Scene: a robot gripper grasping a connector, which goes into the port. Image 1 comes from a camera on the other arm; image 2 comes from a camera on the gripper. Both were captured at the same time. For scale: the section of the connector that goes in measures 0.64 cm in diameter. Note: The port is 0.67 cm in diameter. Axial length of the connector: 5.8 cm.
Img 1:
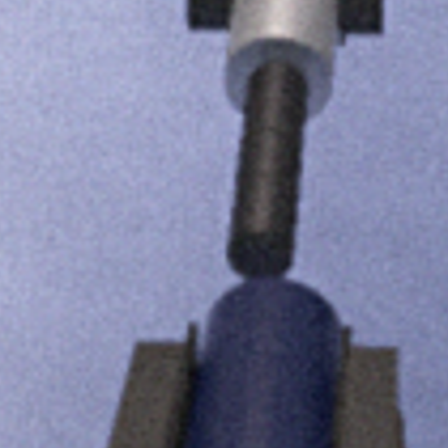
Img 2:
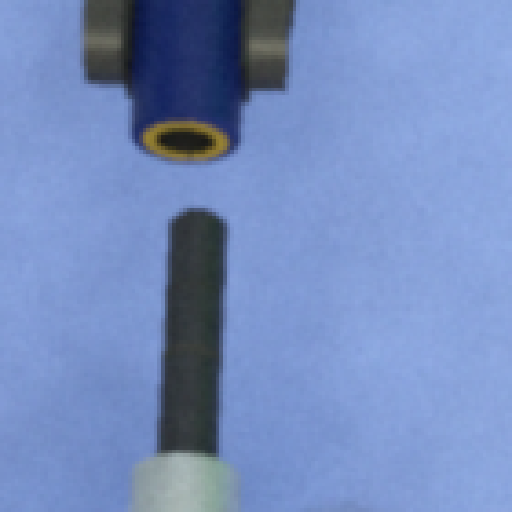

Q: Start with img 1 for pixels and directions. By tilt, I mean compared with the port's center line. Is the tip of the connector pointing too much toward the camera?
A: No

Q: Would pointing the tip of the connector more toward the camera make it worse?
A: No

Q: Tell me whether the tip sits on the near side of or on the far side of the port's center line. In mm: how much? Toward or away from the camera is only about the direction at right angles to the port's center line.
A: near side, 1 mm
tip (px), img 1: (259, 262)
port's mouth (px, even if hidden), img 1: (274, 332)
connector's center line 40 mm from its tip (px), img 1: (283, 30)
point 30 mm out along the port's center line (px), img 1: (291, 173)
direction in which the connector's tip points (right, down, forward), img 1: [0.02, 0.64, -0.76]
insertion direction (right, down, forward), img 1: [0.03, 0.54, -0.84]
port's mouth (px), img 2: (185, 141)
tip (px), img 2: (198, 218)
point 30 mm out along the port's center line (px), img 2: (175, 403)
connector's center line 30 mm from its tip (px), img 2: (186, 476)
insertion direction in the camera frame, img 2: [0.01, -0.97, 0.24]
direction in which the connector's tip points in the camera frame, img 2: [0.01, -0.93, 0.36]
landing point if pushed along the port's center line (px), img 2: (201, 135)
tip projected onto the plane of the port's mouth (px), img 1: (252, 318)
